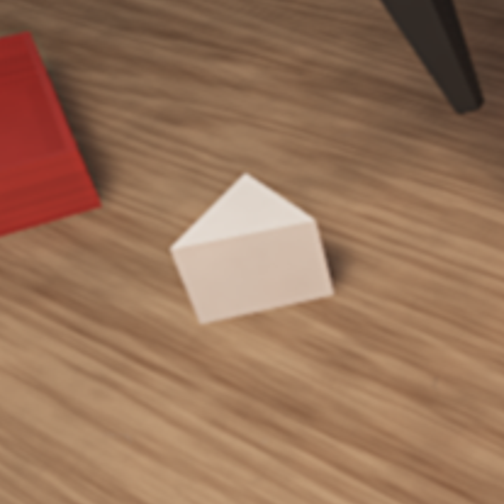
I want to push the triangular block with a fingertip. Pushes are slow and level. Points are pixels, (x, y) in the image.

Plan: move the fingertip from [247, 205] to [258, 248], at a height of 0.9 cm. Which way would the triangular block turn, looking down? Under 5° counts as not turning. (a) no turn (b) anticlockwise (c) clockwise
c
